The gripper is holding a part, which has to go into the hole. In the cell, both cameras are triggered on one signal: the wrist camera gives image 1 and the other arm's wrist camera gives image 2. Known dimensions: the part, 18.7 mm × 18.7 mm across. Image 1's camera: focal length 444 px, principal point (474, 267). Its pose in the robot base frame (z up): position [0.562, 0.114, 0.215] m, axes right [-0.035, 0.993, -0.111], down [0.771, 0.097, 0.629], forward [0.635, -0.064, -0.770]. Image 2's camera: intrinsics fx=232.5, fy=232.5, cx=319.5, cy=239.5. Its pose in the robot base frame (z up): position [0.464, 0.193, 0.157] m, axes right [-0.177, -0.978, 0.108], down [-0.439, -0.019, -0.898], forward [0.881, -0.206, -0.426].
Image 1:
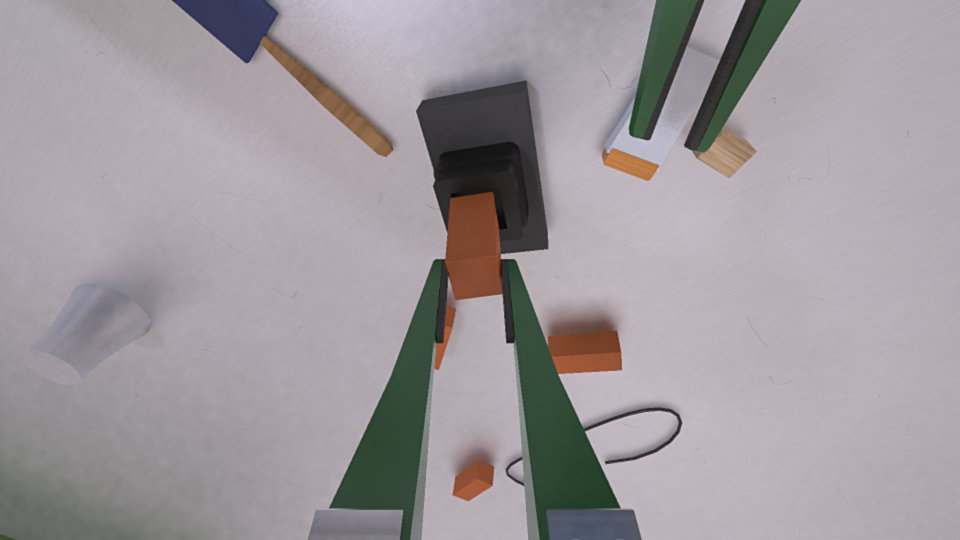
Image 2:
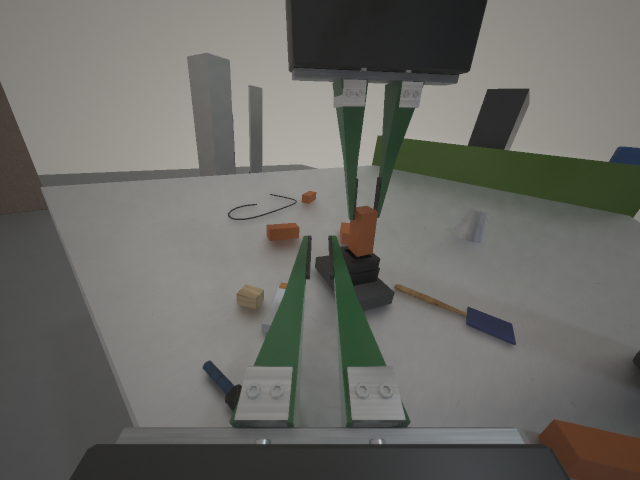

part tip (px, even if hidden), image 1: (475, 212)
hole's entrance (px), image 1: (479, 211)

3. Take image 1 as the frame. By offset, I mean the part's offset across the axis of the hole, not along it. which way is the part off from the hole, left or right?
left

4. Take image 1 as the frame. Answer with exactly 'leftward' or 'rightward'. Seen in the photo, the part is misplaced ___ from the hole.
leftward

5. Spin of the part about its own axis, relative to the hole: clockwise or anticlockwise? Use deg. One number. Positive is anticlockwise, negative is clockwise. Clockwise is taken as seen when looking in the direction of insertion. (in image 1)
-2.4
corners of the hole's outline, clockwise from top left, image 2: (343, 249), (360, 247), (372, 257), (354, 259)
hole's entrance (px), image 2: (357, 253)

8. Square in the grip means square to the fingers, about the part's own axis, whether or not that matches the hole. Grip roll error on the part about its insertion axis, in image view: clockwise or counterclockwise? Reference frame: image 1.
counterclockwise
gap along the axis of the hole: 3.2 mm
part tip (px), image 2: (360, 251)

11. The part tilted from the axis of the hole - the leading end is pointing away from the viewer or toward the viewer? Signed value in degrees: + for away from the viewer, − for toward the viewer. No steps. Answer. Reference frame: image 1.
2.3

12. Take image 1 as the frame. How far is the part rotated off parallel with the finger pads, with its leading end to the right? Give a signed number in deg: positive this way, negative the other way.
0.0

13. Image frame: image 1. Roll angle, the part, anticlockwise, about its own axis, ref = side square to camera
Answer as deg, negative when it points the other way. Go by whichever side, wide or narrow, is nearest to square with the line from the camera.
9.8
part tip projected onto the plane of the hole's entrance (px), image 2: (359, 253)
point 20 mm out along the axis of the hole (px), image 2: (361, 236)

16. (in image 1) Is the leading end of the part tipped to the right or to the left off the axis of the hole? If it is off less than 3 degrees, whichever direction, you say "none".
left

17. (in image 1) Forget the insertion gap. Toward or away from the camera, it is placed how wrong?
Too much toward the camera

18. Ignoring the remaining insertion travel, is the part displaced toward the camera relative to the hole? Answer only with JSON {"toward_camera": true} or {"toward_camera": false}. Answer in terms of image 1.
{"toward_camera": true}
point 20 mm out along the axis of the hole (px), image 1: (474, 236)
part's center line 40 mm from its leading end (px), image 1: (475, 267)
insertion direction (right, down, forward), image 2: [-0.11, 0.90, 0.43]
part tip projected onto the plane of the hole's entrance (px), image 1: (475, 209)
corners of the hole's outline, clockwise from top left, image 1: (450, 193), (499, 186), (507, 228), (461, 234)

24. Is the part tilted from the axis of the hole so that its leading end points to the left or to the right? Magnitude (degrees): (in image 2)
right, 5.1 degrees

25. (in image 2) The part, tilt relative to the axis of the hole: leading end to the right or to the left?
right
